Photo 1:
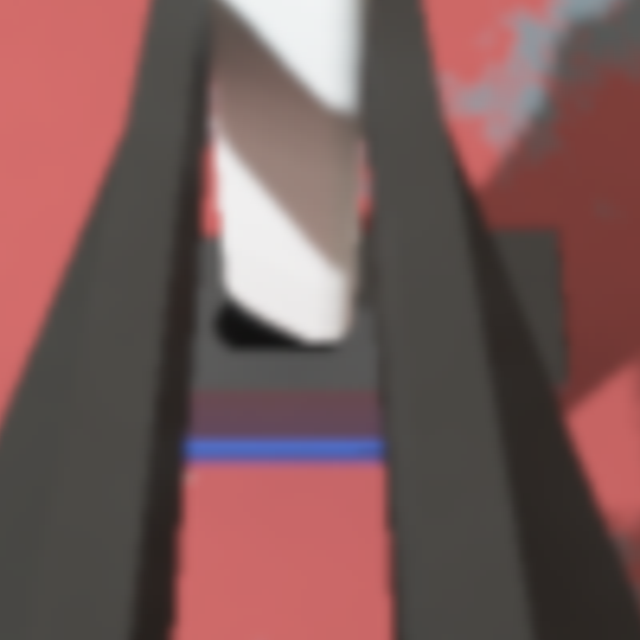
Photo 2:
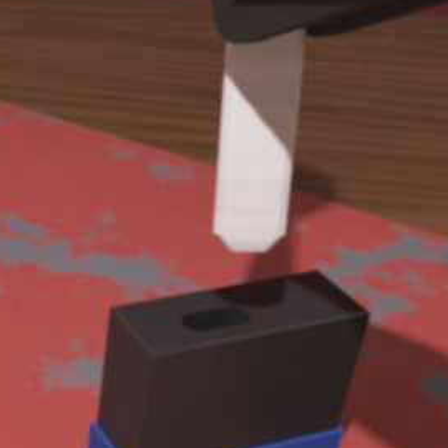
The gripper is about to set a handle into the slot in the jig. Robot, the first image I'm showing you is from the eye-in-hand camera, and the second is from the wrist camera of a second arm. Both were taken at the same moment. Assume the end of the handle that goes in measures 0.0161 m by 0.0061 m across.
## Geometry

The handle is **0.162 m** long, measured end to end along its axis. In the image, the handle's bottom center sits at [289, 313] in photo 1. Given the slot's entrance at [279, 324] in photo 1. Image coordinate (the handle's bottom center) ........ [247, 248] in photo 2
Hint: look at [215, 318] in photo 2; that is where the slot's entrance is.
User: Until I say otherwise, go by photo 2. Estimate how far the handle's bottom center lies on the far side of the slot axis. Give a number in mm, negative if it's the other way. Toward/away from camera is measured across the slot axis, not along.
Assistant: -2.6
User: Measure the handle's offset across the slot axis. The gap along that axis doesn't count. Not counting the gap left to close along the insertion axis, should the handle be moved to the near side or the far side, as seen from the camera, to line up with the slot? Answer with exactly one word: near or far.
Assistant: far
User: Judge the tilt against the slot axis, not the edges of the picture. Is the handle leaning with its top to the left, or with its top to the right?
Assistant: Top to the left
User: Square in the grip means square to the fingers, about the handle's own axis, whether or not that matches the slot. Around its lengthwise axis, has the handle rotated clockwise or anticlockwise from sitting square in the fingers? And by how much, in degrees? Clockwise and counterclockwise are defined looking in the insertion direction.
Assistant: Clockwise, 30.5 degrees
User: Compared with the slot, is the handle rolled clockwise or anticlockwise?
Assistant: Clockwise
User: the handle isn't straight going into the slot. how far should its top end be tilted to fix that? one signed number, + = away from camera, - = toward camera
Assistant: -9.3°
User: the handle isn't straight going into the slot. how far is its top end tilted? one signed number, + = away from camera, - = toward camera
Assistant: +9.3°
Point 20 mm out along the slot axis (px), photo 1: [275, 281]
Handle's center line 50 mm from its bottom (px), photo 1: [287, 72]
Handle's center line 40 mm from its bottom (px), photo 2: [263, 67]
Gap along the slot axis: 21.3 mm
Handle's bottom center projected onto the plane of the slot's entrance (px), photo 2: [232, 327]
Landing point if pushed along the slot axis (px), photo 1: [292, 356]
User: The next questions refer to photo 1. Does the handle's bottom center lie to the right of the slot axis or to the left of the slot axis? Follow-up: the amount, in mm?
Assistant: Right, 1.4 mm
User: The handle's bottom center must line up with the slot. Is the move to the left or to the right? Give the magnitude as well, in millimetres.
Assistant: Left, 1.4 mm
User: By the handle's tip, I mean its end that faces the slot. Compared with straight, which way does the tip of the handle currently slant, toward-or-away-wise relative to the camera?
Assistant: Toward the camera
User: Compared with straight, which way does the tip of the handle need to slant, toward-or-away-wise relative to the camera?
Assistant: Away from the camera
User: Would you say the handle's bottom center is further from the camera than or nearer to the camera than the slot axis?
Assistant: Nearer
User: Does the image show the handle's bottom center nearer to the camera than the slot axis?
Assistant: Yes
